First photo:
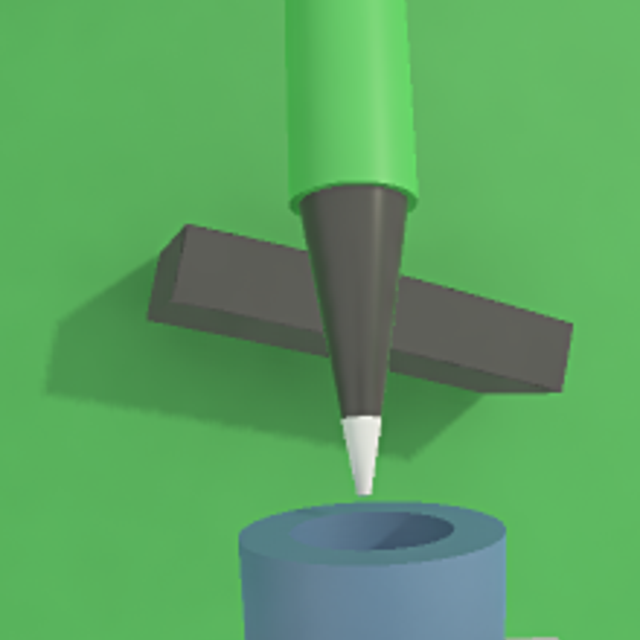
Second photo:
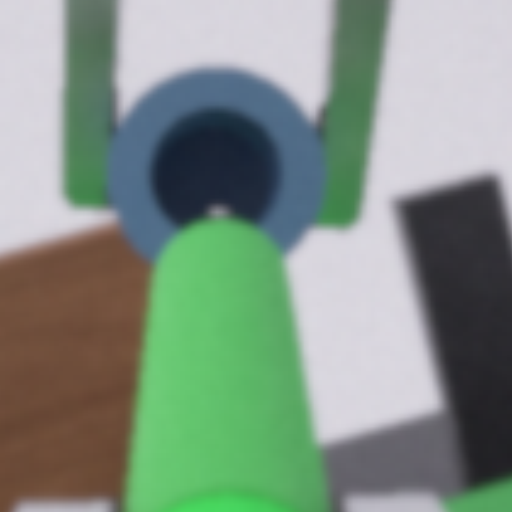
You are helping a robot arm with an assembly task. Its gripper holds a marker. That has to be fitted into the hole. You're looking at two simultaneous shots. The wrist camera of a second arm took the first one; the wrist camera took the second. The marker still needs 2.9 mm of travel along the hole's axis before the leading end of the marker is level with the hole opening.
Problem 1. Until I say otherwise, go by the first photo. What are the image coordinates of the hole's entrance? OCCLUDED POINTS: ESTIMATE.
(372, 529)

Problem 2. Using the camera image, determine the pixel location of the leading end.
(363, 495)

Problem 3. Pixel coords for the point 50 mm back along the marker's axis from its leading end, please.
(349, 110)

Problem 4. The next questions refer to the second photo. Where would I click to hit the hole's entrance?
(216, 174)

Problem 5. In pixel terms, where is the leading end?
(220, 214)

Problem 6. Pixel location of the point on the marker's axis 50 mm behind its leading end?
(222, 320)

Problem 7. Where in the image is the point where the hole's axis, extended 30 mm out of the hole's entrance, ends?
(222, 161)

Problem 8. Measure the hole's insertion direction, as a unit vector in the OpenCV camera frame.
[0.01, -0.08, 1.00]

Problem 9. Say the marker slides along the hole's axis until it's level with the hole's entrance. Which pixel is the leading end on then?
(219, 214)

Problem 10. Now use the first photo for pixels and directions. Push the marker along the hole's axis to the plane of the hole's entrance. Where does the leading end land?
(364, 518)

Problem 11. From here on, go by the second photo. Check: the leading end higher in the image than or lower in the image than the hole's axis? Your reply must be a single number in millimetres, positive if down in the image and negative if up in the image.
5.7

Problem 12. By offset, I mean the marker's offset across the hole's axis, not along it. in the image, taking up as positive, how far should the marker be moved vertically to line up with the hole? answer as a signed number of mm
+5.7 mm

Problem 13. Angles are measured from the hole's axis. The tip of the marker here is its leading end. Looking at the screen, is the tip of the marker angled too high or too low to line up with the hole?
Too high

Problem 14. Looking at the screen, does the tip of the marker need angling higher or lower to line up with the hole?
Lower

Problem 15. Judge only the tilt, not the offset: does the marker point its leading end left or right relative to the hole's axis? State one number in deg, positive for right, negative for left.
1

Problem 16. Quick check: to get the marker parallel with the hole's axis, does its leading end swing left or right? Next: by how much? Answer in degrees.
Left, 1°

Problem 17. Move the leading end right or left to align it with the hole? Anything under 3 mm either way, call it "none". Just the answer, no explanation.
none

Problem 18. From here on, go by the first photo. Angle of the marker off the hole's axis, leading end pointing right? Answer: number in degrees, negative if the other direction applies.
0
